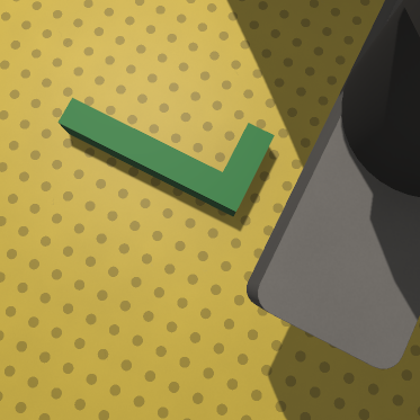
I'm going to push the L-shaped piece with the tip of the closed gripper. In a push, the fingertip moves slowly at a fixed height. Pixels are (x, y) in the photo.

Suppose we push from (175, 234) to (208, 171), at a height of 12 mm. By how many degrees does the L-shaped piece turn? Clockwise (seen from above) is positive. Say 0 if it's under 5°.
-18
